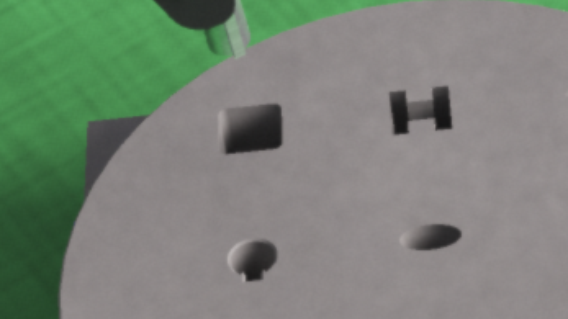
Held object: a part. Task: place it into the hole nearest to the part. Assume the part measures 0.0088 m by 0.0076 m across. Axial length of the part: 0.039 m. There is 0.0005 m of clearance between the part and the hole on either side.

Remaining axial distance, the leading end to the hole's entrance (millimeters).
61 mm

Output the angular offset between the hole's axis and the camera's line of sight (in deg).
42°

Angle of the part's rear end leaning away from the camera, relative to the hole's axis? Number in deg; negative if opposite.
1

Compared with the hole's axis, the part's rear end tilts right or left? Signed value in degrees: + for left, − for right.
4

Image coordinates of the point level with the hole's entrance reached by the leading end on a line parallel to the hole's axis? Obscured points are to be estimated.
(273, 267)

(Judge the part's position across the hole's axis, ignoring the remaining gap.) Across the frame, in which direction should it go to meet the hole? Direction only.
left

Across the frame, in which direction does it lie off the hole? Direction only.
right

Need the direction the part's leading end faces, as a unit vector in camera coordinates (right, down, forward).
[0.10, 0.72, 0.68]

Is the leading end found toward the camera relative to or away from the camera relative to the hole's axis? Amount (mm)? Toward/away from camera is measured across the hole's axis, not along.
Toward, 4 mm

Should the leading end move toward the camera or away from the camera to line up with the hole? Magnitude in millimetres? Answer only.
Away, 4 mm

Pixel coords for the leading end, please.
(229, 40)

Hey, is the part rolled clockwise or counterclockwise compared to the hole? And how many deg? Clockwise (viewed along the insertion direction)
Counterclockwise, 24°

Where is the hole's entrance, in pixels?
(252, 257)

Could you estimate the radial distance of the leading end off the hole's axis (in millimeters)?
5 mm
